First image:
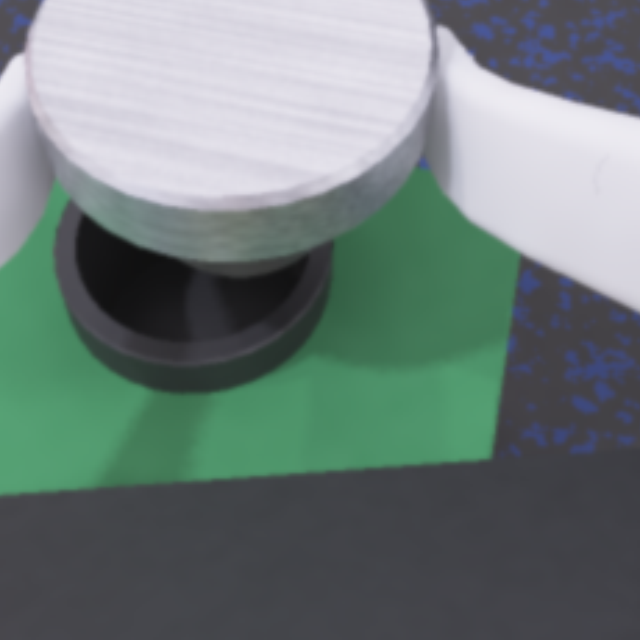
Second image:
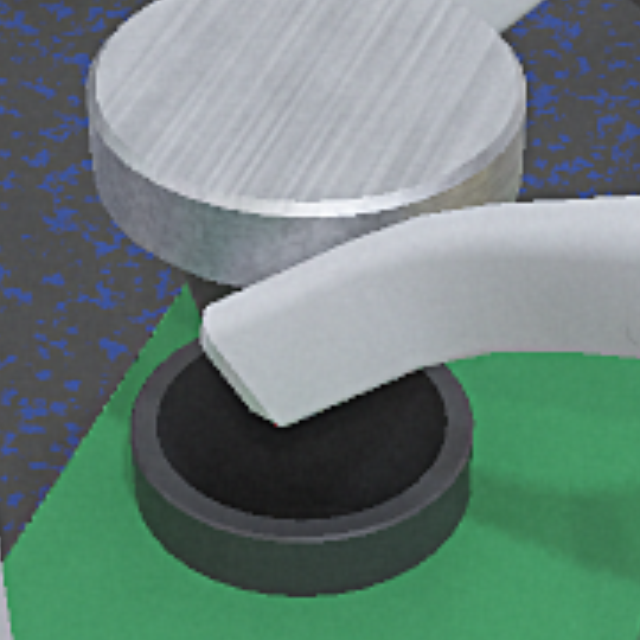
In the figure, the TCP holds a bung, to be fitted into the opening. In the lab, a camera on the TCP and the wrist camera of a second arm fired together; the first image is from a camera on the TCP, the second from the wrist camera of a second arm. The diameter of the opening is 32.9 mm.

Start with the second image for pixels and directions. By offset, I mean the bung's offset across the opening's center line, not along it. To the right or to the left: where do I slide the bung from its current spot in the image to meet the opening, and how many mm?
To the left, 1.2 mm

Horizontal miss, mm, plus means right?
1.2 mm

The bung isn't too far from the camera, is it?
Yes, it is.

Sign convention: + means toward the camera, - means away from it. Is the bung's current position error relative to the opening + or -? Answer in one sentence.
The error is -.
